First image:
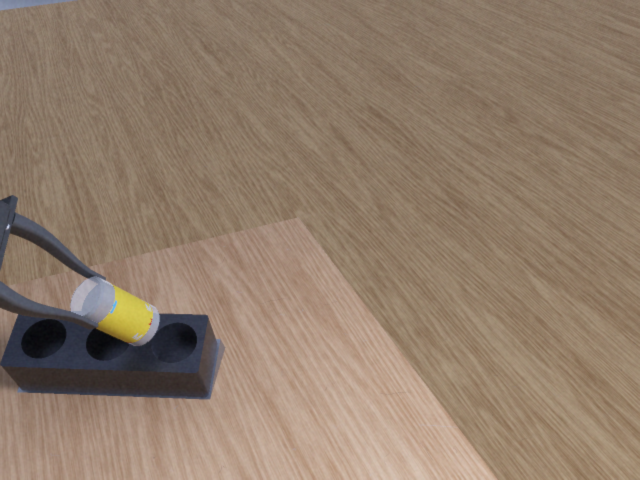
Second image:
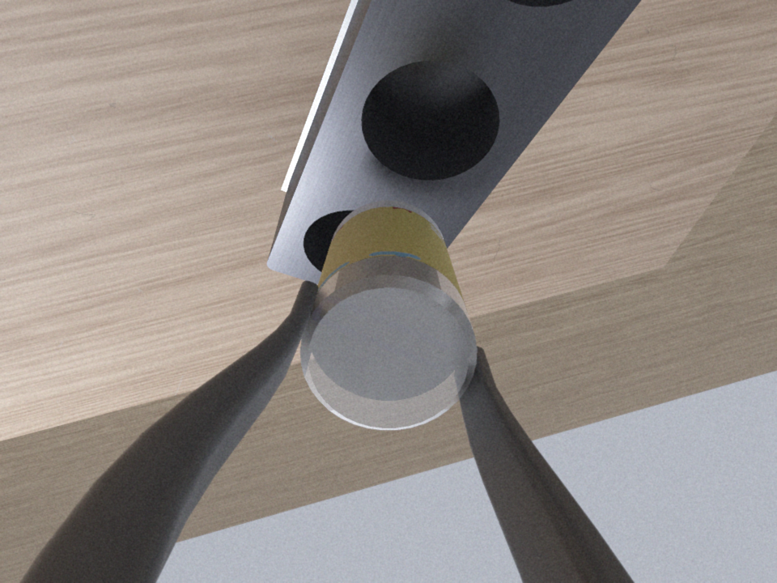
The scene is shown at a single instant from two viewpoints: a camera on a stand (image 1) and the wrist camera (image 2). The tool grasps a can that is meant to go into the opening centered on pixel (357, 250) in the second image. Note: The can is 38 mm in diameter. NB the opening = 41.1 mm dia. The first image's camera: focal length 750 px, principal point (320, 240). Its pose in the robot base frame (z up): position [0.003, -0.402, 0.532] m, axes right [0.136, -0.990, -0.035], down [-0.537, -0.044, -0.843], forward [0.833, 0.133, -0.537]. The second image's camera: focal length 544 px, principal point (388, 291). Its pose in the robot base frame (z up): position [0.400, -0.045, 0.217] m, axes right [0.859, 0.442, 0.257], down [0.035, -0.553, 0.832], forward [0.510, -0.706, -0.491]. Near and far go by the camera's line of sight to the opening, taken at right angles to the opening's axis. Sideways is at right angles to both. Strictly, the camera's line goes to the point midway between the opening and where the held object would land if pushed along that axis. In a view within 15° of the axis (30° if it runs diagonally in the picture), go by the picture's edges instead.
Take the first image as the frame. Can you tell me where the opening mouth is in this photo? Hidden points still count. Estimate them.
(174, 342)

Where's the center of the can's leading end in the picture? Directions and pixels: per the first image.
(144, 326)

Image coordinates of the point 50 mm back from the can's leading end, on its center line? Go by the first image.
(102, 305)

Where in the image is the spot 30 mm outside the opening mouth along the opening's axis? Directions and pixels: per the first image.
(166, 325)

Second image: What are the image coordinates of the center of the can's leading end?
(388, 255)

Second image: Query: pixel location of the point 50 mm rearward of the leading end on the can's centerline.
(388, 322)

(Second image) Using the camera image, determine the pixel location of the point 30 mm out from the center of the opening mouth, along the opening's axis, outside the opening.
(348, 313)

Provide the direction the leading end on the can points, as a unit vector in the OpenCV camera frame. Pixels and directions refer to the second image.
[0.00, -0.39, 0.92]

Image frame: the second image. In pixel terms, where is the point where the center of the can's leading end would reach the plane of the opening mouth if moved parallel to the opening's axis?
(391, 213)

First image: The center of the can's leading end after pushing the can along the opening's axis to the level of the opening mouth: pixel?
(150, 337)

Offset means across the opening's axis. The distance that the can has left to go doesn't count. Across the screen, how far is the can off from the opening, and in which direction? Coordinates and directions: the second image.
11.0 mm to the right

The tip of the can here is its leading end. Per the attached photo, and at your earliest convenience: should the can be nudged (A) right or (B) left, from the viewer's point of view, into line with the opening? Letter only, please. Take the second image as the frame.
B

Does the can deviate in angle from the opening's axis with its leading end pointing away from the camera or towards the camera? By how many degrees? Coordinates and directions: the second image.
away, 29°

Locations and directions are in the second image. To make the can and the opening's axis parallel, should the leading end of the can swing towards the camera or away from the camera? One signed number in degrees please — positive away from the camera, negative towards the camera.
-29

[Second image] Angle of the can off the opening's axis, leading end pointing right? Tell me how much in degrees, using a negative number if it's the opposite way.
-1

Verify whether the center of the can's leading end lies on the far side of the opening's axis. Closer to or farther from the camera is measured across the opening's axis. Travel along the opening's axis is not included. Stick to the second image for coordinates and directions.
no

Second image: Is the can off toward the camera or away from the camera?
toward the camera
